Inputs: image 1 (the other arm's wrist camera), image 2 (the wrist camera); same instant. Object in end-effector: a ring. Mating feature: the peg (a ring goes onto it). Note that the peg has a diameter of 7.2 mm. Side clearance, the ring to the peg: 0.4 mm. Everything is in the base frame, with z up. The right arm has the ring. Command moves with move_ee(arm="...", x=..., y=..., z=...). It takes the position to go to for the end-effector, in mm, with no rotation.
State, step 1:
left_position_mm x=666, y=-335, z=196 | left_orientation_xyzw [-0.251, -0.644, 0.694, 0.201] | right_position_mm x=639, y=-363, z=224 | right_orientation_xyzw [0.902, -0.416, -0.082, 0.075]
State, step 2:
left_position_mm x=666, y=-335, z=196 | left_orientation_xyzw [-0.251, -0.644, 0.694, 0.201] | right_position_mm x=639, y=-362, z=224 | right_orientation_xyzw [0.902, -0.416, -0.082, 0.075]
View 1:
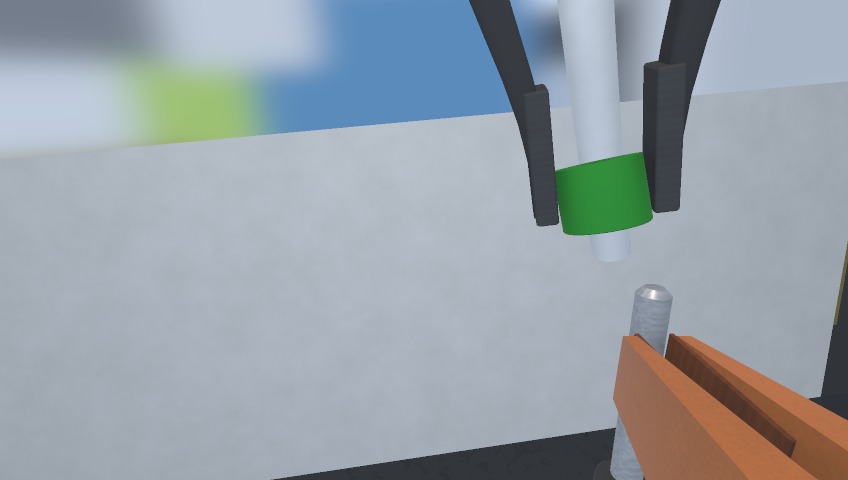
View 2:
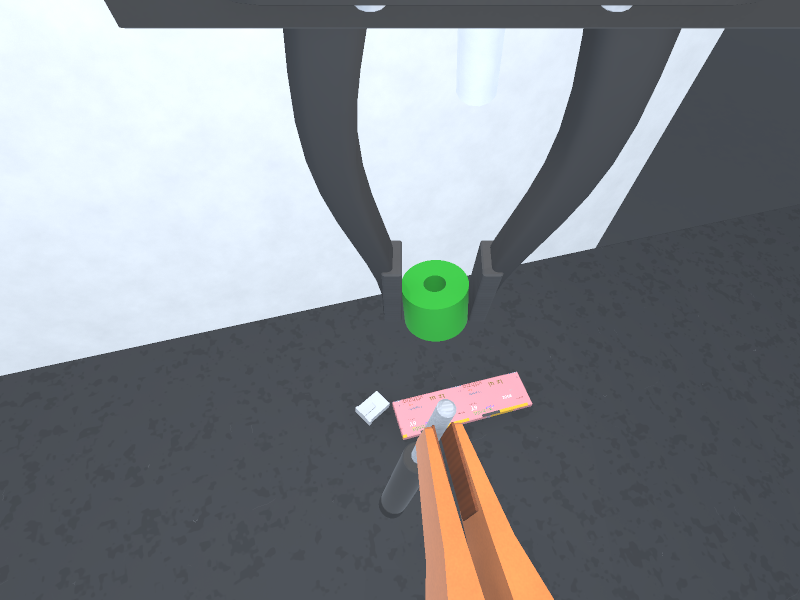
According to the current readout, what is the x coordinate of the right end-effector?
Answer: 639
